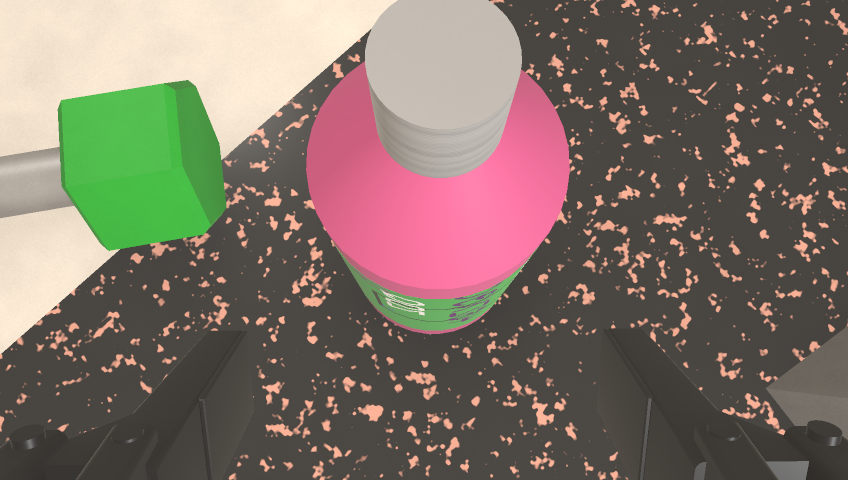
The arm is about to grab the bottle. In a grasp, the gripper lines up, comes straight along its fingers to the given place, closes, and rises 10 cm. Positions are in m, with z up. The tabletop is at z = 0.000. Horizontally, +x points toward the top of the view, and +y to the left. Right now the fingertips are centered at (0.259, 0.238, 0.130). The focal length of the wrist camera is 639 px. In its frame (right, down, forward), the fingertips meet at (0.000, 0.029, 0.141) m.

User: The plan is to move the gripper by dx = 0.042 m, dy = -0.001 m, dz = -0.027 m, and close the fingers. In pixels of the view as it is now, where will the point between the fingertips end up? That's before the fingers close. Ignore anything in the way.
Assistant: (428, 218)

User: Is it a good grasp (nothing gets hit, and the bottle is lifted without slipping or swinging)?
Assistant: Yes
